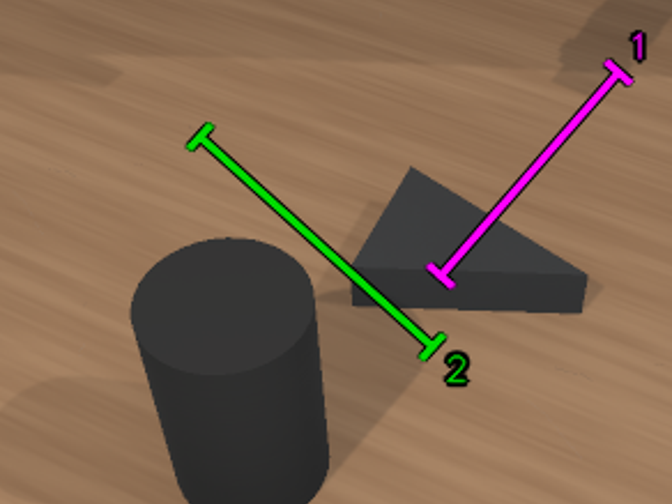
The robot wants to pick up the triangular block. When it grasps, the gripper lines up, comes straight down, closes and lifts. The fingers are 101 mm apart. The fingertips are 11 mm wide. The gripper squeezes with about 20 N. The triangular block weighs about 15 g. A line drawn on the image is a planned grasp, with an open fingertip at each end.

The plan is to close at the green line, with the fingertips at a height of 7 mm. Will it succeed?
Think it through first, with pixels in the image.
Open fingertips: (200, 136) and (432, 346)
Way in: clear.
The fingers overlap it by 8 mm from their tips.
They only catch its edge, so the first finger pushes it aside.
Answer: No.
